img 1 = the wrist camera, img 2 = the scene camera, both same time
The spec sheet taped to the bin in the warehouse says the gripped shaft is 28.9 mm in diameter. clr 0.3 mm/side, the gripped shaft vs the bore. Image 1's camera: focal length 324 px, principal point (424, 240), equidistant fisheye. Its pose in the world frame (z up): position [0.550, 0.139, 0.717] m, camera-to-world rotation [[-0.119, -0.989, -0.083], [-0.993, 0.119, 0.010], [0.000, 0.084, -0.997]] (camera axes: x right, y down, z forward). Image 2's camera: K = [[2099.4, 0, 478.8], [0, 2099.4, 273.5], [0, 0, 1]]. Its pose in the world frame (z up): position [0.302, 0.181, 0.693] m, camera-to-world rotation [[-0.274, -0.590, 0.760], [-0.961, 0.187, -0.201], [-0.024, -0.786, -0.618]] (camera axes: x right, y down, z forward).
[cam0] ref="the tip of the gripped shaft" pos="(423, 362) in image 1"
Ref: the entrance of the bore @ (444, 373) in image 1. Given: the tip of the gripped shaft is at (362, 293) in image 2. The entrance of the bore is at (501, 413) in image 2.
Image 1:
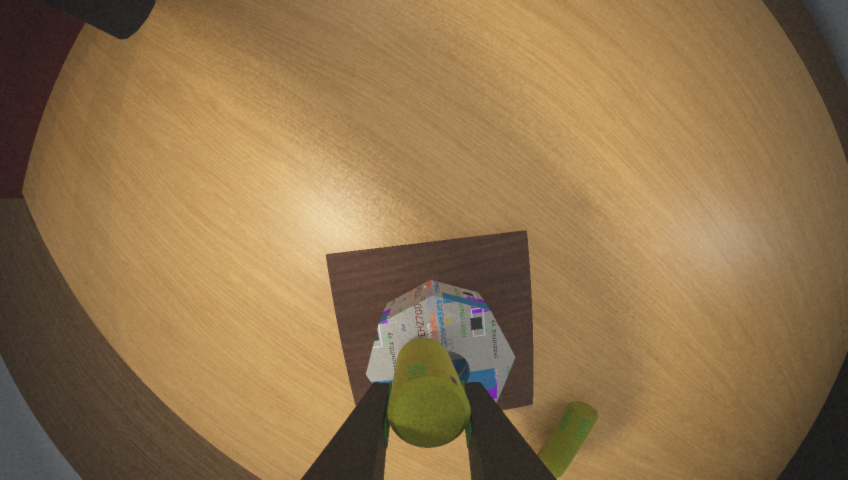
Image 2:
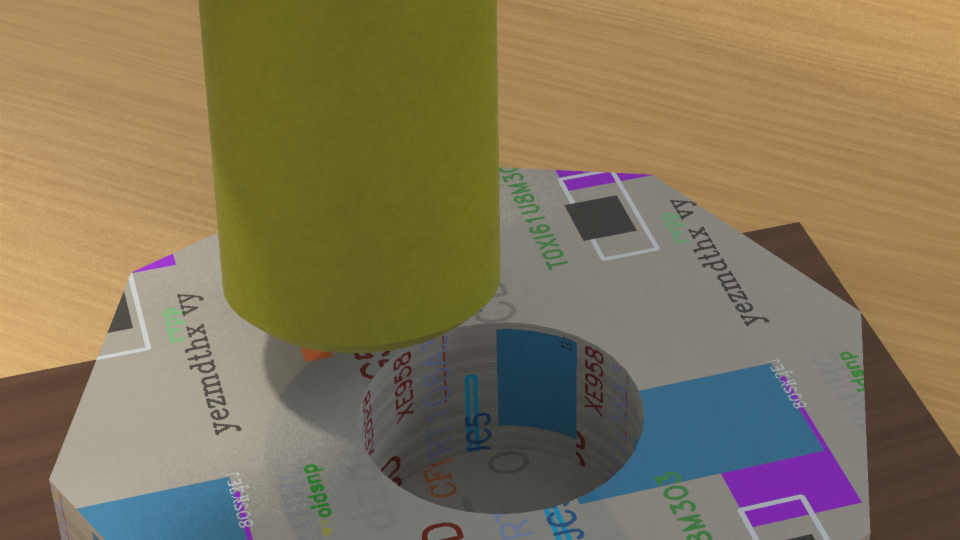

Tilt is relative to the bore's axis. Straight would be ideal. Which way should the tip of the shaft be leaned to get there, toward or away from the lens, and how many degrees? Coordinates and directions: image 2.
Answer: Away from the lens, 10°

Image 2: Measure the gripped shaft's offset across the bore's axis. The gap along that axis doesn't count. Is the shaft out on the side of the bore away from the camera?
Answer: Yes

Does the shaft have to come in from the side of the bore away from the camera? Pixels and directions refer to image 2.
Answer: Yes

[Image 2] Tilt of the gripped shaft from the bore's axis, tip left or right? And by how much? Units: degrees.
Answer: 1° left

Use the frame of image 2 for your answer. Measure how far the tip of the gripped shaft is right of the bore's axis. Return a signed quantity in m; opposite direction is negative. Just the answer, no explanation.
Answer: -0.0137
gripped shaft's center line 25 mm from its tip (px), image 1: (424, 377)
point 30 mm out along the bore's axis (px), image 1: (448, 401)
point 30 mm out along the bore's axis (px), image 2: (495, 176)
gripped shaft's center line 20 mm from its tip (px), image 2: (354, 117)
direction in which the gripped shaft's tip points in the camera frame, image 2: [0.02, 0.88, 0.47]
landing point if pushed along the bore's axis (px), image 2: (367, 354)
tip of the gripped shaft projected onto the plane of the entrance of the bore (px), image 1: (423, 355)
